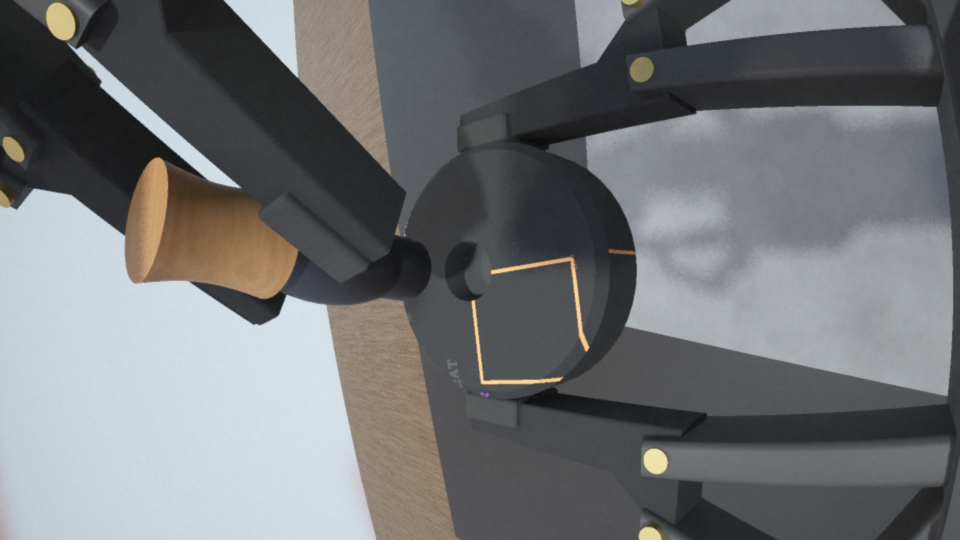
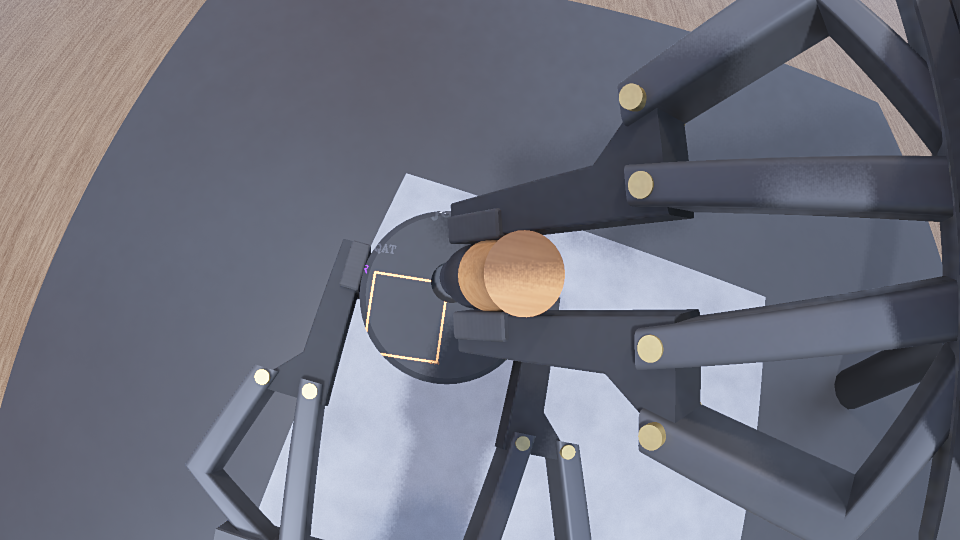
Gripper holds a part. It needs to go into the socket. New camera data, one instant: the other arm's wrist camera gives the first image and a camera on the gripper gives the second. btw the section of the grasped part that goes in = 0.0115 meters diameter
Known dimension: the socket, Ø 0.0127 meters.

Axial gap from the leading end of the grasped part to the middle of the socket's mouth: 18 mm
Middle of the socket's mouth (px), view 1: x=467, y=271
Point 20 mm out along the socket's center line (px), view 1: x=397, y=272
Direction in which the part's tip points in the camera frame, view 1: [0.57, 0.12, 0.82]
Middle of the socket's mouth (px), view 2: x=451, y=282
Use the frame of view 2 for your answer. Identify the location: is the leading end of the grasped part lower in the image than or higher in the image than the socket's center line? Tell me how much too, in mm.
0 mm
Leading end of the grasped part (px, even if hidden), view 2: x=459, y=277
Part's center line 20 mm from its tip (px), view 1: x=323, y=254
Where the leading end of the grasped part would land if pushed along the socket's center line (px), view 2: x=452, y=283
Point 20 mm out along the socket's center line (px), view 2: x=460, y=274
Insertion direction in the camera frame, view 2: [-0.16, 0.12, 0.98]
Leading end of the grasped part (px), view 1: x=408, y=270
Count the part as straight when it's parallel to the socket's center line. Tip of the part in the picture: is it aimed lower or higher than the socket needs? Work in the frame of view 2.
higher
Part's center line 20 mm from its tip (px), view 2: x=480, y=276
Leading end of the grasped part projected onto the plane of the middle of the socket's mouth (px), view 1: x=468, y=269
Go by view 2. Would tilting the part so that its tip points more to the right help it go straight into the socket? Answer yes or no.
yes
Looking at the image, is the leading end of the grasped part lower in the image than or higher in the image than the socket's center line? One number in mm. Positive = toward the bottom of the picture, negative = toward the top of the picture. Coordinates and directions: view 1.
0
